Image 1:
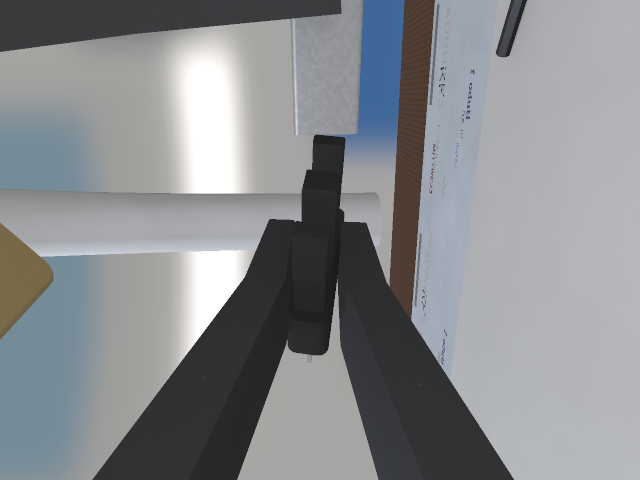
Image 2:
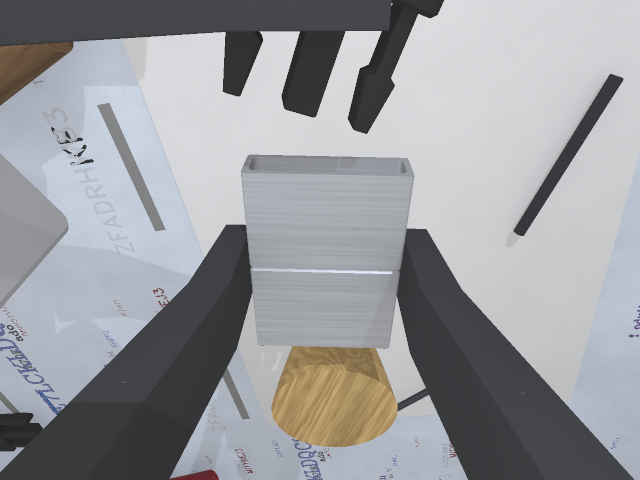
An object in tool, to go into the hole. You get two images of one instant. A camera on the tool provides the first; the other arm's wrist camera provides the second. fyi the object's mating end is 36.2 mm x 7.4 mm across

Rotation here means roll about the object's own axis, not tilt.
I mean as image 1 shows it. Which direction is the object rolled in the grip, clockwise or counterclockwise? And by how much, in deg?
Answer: clockwise, 6°
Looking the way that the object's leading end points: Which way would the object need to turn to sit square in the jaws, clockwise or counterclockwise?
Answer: clockwise
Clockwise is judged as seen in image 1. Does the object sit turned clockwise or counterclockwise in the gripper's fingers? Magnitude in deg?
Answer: clockwise, 6°
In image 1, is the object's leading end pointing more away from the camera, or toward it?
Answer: toward
